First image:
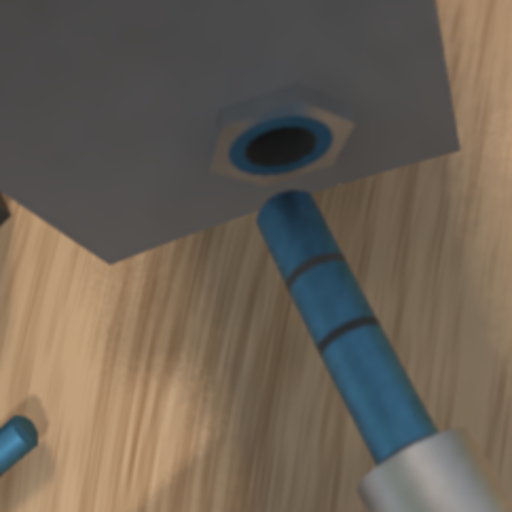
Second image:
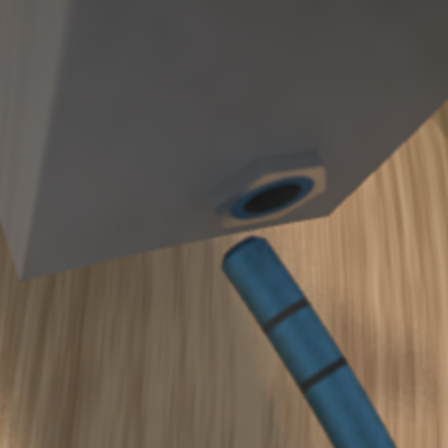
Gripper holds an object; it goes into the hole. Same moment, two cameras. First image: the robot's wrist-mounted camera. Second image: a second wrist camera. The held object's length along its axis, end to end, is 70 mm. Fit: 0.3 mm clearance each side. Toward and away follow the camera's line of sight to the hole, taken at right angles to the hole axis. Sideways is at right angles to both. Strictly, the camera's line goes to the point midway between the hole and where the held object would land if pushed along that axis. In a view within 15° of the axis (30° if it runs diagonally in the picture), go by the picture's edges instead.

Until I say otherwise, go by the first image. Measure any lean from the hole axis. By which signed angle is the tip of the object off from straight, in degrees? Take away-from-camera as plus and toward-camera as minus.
+6°
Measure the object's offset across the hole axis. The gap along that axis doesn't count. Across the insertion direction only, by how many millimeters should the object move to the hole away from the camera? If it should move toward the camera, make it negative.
-7 mm
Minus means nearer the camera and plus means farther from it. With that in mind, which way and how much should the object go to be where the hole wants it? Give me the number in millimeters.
-7 mm
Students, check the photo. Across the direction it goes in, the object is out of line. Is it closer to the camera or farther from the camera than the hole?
Farther
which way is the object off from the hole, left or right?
left
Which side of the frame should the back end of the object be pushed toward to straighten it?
Left
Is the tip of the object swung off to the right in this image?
No.
